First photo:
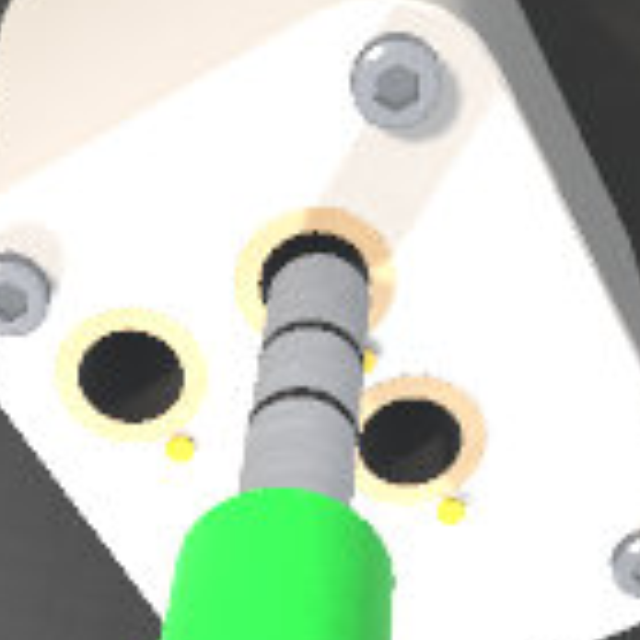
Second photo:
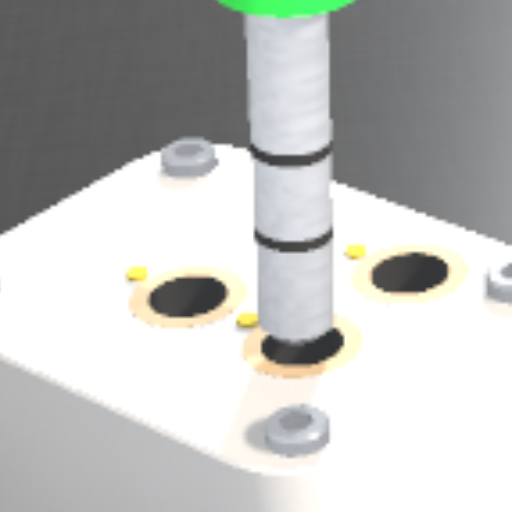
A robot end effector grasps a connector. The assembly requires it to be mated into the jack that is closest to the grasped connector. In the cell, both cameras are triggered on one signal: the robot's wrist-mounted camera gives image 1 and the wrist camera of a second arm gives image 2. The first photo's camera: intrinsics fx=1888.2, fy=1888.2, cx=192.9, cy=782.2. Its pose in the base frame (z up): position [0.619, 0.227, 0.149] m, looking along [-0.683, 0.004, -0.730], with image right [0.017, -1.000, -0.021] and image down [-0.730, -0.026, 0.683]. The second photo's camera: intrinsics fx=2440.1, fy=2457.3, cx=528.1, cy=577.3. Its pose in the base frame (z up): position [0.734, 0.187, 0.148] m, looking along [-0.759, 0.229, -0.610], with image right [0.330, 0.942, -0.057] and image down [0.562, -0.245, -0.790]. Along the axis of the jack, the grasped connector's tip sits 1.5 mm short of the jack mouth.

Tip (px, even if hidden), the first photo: x=320, y=293
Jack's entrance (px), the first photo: x=314, y=282
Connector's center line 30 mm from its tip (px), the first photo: x=284, y=580
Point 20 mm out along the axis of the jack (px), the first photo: x=323, y=457
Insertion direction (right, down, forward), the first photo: [0.02, -0.68, 0.73]
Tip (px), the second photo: x=297, y=330
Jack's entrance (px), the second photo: x=302, y=344
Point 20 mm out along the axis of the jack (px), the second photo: x=273, y=128
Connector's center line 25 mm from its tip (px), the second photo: x=287, y=49
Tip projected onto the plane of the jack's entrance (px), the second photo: x=299, y=345
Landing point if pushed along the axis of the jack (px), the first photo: x=319, y=282

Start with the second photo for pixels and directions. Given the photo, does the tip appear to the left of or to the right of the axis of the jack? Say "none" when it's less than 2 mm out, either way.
none
